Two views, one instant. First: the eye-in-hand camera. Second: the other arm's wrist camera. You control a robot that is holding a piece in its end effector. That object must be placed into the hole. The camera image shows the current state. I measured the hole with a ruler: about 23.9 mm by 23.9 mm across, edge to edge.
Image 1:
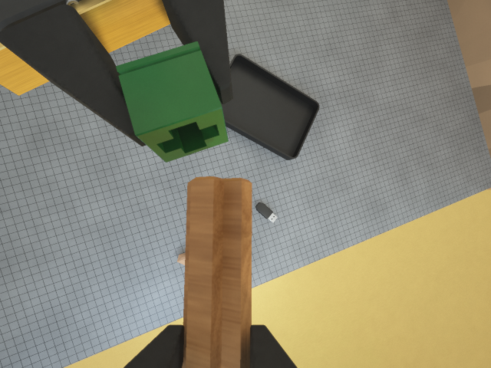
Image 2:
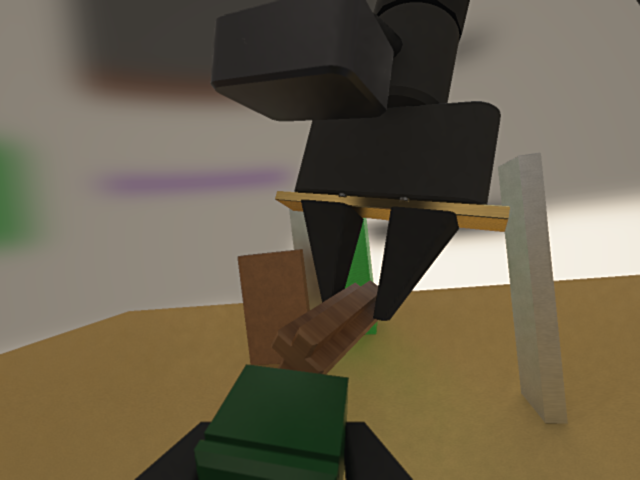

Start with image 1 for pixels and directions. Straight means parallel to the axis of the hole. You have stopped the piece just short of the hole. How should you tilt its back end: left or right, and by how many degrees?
Right, 20°
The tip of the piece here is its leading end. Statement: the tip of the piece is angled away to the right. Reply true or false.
true
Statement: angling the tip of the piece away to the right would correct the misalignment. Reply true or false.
false
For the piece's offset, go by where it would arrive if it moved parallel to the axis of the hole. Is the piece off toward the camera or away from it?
toward
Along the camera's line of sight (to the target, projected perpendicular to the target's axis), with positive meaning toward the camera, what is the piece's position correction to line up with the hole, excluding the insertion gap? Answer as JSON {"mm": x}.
{"mm": -3.2}
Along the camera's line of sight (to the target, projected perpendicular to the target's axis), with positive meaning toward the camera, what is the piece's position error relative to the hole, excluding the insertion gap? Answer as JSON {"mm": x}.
{"mm": 3.2}
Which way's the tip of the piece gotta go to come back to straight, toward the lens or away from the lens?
Away
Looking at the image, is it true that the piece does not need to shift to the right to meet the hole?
Yes
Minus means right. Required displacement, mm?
5.8 mm
